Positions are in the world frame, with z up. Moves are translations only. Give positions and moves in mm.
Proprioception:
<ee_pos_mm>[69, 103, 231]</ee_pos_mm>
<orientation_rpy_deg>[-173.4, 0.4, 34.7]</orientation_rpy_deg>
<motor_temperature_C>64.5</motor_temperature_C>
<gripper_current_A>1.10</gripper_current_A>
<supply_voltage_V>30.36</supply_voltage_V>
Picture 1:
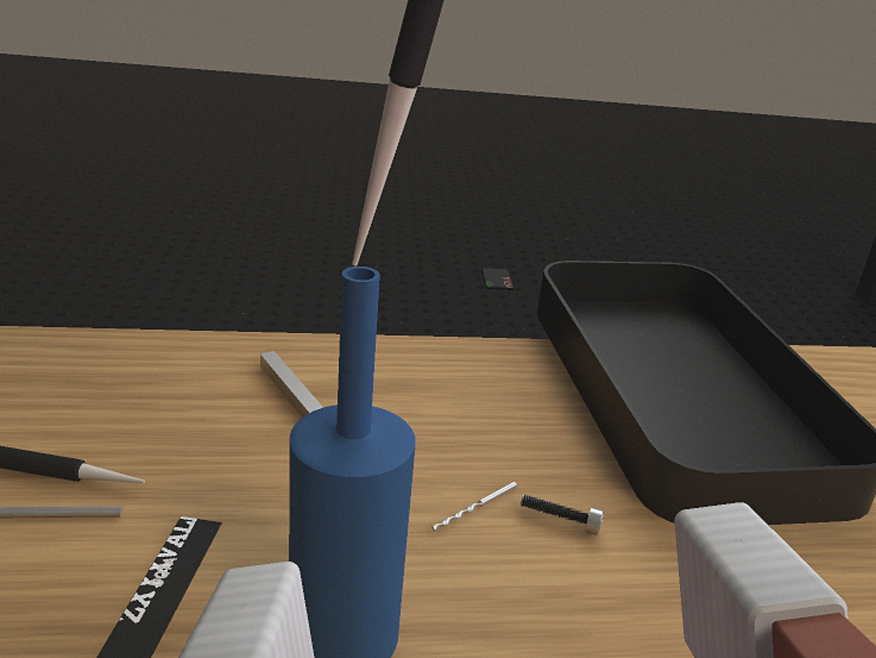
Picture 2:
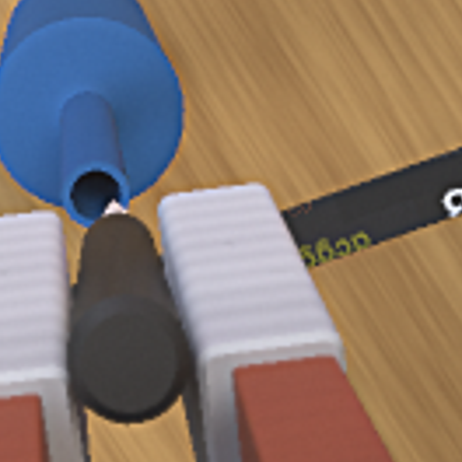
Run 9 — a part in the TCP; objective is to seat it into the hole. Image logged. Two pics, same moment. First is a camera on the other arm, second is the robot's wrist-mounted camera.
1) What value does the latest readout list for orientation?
[-173.4, 0.4, 34.7]

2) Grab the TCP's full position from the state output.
[69, 103, 231]

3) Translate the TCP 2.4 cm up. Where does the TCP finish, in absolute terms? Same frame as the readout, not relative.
[69, 103, 255]
